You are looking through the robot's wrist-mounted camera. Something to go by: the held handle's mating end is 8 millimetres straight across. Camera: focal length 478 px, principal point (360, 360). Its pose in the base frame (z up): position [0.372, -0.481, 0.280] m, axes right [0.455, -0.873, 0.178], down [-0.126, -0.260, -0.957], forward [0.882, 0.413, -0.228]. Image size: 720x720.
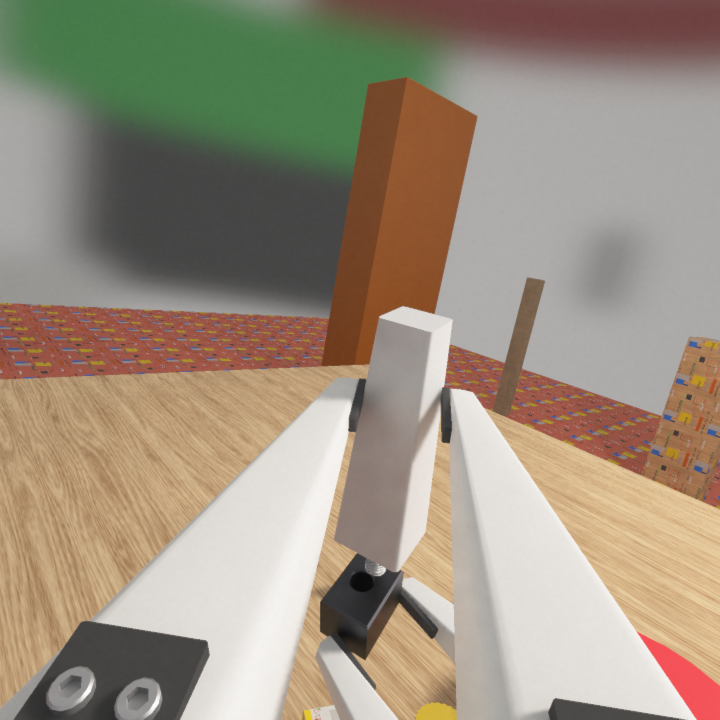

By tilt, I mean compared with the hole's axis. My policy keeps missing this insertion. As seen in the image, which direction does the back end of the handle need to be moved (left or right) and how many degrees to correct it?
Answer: Left, 3.4 degrees
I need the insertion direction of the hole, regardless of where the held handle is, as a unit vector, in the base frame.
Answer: [0.27, 0.00, -0.96]
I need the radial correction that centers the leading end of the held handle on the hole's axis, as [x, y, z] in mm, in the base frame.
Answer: [-4.1, 3.1, -1.2]
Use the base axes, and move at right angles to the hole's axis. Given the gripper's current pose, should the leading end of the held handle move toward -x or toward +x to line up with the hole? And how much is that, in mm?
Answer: -x, 4.1 mm
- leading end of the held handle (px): (375, 568)
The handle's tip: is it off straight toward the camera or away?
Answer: Toward, by 5.1°.
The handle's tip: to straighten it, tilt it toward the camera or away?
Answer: Away, by 5.1°.
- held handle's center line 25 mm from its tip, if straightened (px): (379, 519)
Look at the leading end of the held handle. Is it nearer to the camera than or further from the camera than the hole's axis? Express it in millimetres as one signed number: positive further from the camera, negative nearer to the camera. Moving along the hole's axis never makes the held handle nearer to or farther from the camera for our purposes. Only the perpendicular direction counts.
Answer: 2.6
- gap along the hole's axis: 4.3 mm
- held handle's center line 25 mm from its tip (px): (383, 515)
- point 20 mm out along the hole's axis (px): (364, 542)
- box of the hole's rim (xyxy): [350, 570, 373, 591]
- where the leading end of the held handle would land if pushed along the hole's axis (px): (374, 576)
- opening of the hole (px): (361, 580)
